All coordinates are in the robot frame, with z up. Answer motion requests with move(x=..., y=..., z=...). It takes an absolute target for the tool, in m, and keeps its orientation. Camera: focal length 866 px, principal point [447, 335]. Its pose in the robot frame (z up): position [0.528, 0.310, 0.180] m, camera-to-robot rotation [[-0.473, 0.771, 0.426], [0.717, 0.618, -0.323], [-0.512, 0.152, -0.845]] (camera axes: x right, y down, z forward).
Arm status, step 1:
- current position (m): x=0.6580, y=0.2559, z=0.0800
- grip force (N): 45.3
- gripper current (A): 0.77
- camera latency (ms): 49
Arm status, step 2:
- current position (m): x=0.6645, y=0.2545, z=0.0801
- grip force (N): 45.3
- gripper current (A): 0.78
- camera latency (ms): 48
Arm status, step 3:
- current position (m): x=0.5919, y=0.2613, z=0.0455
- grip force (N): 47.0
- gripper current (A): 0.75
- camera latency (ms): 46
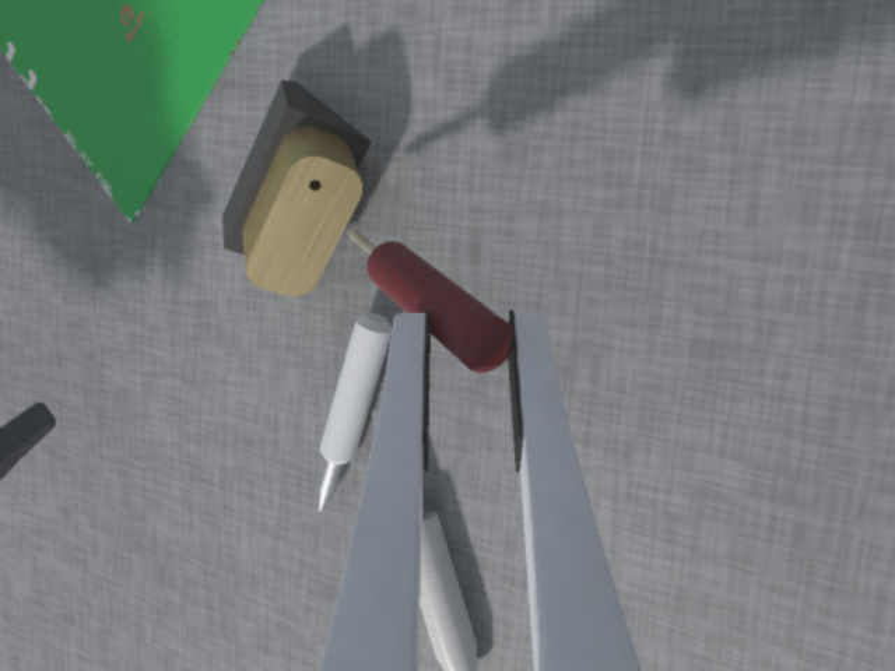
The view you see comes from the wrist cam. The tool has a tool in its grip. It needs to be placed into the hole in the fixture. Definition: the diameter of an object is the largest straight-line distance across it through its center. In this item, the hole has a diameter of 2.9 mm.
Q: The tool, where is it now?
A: x=0.5919, y=0.2613, z=0.0455
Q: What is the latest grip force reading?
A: 47.0 N
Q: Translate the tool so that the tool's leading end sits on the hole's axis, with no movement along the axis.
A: move(x=0.5858, y=0.2543, z=0.0540)
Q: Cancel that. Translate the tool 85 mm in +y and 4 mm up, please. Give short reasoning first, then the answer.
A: Now at x=0.5919, y=0.2613, z=0.0455
Move by x=0.0000, y=0.0850, z=0.0040
x: 0.5919 + 0.0000 = 0.5919
y: 0.2613 + 0.0850 = 0.3463
z: 0.0455 + 0.0040 = 0.0495
=> move(x=0.5919, y=0.3463, z=0.0495)
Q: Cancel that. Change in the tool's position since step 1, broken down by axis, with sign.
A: x=-0.0661, y=0.0054, z=-0.0345
